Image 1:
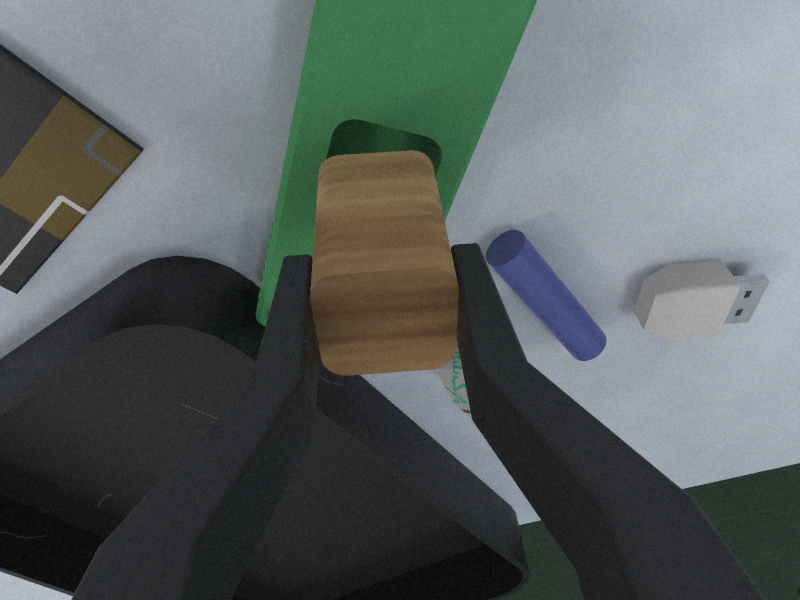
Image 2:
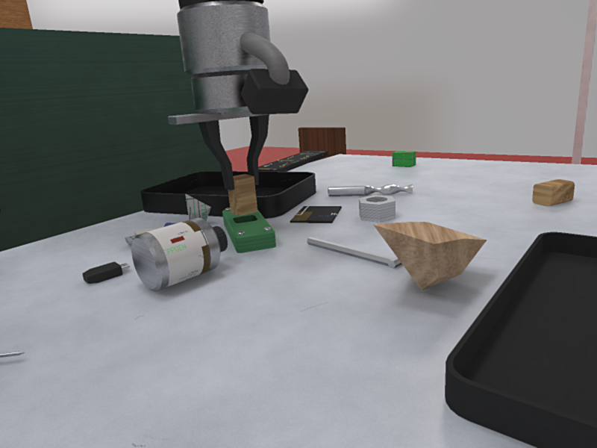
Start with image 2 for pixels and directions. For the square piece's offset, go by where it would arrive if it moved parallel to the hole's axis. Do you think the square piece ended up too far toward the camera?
No
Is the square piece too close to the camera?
No.
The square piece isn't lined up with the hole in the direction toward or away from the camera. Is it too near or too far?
Too far
